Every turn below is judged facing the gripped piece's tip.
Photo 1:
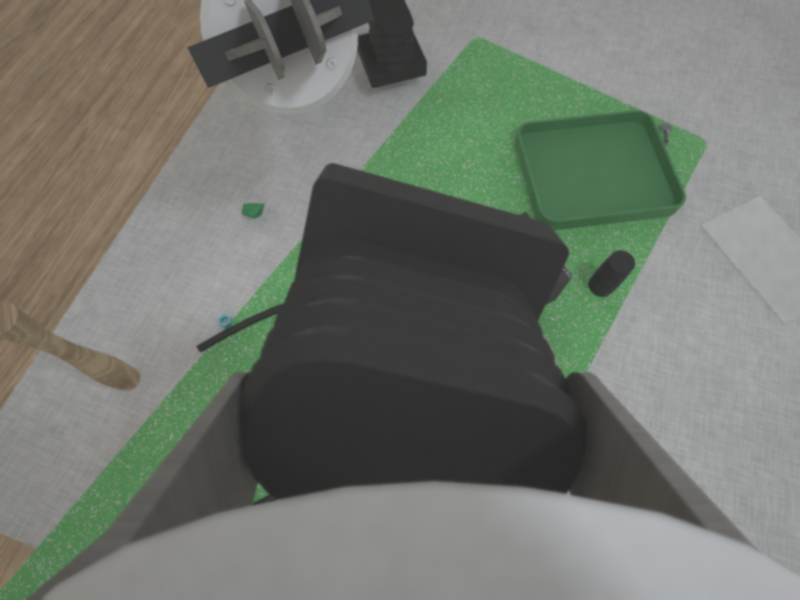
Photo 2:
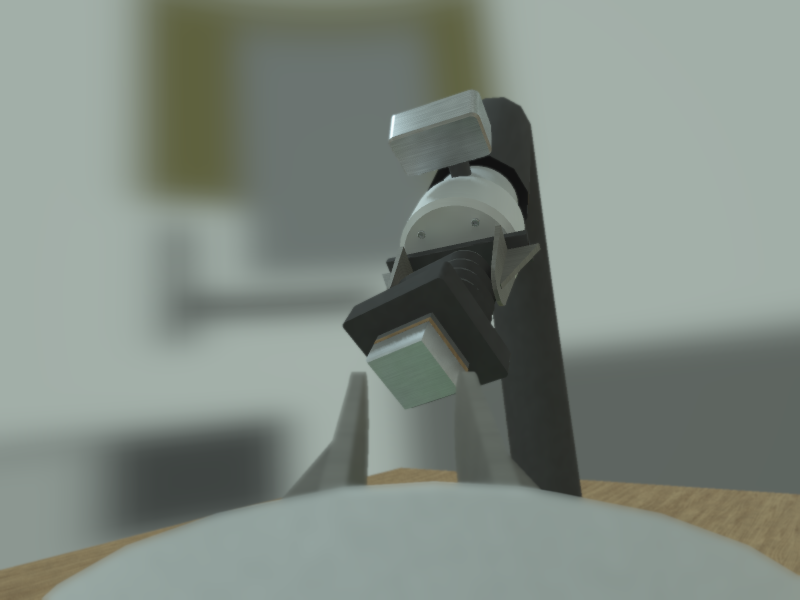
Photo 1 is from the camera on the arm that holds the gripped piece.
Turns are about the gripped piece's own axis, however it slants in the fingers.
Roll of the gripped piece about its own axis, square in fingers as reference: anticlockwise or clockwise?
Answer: Anticlockwise

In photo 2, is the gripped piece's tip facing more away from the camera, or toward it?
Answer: Toward

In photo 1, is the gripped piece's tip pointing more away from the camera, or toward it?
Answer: Away
